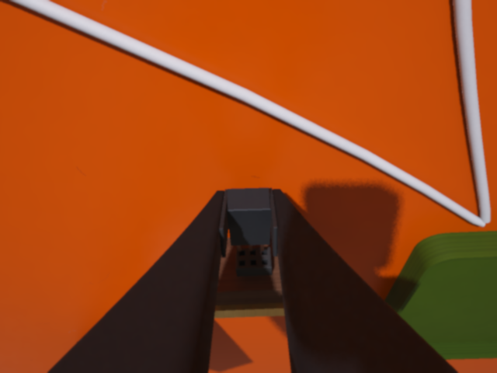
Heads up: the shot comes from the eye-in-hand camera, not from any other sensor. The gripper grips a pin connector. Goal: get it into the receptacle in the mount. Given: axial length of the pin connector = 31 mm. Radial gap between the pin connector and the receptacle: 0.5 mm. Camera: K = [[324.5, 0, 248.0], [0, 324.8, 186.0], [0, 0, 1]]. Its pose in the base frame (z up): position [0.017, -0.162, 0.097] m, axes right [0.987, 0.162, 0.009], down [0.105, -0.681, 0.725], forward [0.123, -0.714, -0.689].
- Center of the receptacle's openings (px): [253, 257]
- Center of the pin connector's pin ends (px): [250, 244]
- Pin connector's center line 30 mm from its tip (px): [248, 200]
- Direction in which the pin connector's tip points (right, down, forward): [0.03, 0.69, 0.72]
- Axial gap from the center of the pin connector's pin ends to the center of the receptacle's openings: 5.9 mm
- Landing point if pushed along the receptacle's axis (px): [251, 251]

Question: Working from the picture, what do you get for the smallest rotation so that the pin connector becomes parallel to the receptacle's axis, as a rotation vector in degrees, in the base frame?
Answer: [0, 0, 3]

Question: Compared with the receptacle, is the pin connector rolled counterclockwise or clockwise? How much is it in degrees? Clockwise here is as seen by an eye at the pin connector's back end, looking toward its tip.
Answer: 0 degrees

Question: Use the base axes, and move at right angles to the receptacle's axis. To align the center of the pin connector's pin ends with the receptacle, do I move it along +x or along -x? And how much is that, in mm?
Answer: +x, 0.7 mm

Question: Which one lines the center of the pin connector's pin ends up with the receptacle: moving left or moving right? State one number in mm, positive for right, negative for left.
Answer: 0.5

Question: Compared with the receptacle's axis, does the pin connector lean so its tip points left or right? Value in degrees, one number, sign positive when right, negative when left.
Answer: -3

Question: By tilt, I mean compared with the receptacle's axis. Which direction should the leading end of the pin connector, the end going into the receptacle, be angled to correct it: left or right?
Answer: right

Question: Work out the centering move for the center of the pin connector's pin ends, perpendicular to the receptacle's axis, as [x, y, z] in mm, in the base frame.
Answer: [0.7, 0.2, 2.9]

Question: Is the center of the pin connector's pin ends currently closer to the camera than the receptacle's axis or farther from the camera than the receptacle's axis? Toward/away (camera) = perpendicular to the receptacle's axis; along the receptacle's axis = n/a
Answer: Farther
